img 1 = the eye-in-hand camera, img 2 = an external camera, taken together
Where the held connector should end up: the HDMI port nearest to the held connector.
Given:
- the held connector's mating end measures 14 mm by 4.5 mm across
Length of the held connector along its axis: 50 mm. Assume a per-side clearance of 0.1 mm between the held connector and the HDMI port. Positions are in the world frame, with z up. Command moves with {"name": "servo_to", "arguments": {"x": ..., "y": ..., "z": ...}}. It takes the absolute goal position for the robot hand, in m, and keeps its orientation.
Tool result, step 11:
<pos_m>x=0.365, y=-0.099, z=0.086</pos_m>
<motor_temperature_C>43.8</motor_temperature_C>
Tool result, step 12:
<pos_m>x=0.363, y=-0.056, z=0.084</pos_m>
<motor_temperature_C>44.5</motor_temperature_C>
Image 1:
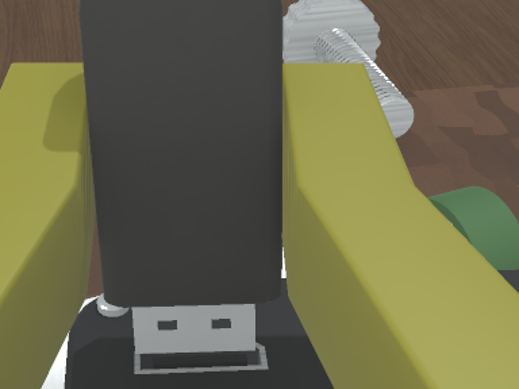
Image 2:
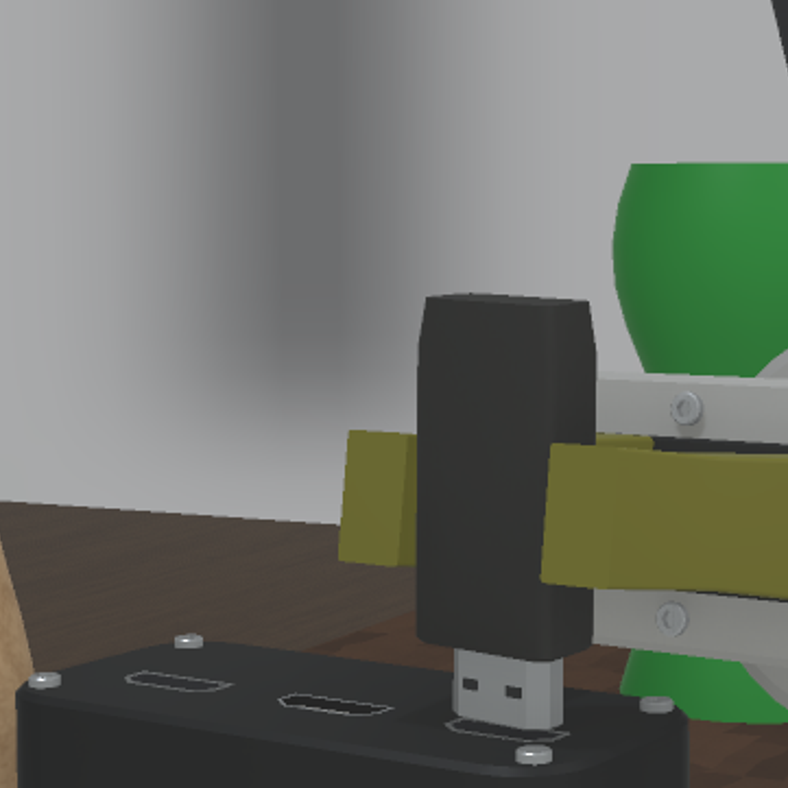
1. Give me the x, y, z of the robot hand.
x=0.363, y=-0.056, z=0.084
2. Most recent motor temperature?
44.5 C
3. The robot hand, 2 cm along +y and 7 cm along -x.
{"name": "servo_to", "arguments": {"x": 0.293, "y": -0.036, "z": 0.084}}
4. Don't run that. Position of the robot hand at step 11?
x=0.365, y=-0.099, z=0.086
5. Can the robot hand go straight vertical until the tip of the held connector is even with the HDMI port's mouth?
{"name": "servo_to", "arguments": {"x": 0.363, "y": -0.056, "z": 0.083}}
